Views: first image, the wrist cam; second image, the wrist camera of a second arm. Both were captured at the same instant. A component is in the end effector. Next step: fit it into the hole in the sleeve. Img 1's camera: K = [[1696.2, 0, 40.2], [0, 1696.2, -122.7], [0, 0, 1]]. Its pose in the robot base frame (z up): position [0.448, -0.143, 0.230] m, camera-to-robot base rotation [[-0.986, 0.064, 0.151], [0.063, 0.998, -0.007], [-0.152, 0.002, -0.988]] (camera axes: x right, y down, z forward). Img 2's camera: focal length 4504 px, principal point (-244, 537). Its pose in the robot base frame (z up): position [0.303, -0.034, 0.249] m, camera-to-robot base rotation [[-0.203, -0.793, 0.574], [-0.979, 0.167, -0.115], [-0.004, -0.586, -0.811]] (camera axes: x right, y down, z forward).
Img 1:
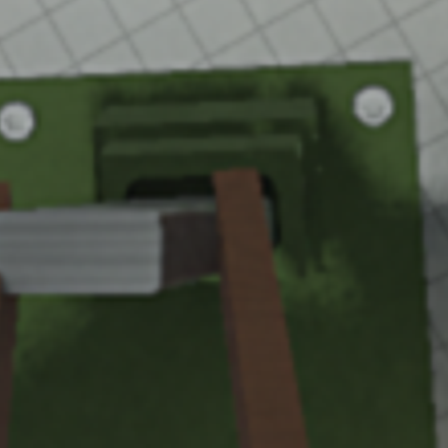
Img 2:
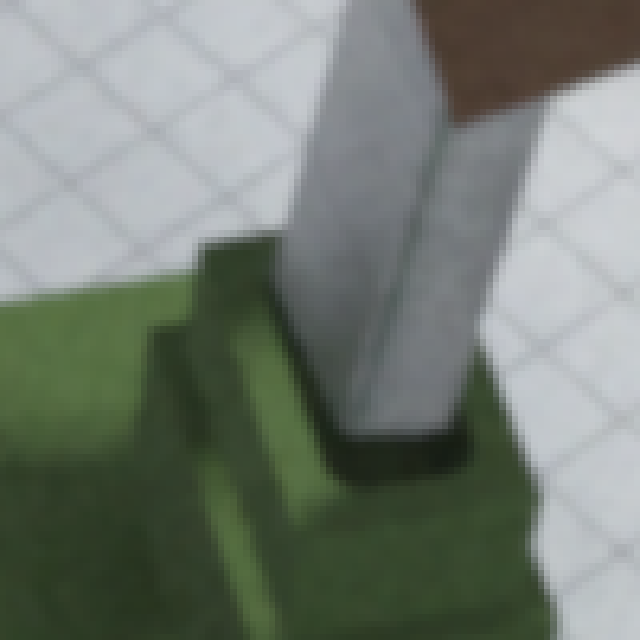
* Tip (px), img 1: (206, 229)
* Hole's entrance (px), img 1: (202, 216)
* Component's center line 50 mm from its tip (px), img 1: (79, 251)
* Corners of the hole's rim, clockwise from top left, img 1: (123, 178), (276, 172), (282, 254), (128, 258)
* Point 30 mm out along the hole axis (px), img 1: (185, 276)
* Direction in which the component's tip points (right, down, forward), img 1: [0.31, 0.16, 0.94]
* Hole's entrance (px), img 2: (367, 367)
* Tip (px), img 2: (359, 347)
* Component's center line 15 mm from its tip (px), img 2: (415, 154)
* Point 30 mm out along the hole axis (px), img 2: (424, 36)
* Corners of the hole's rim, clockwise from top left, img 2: (253, 268), (400, 244), (485, 469), (332, 495)
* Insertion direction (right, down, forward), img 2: [0.00, 0.59, 0.81]
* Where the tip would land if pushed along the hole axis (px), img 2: (354, 377)
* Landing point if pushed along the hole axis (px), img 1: (207, 224)
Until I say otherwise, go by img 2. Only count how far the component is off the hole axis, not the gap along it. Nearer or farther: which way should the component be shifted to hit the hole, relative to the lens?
Farther
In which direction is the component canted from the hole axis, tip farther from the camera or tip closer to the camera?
Closer
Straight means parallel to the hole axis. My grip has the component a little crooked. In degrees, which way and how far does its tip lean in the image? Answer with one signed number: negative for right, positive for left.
5°
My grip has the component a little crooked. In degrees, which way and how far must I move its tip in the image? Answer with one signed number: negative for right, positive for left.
-5°
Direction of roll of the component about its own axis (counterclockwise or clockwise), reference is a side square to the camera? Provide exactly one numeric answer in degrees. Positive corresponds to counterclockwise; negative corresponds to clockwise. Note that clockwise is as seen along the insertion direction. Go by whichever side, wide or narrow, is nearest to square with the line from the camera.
28
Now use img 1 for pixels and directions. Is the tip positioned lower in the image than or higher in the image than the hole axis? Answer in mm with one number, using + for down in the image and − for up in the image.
0.9
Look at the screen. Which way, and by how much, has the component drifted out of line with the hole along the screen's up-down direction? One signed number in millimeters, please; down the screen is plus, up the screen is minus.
+0.9 mm
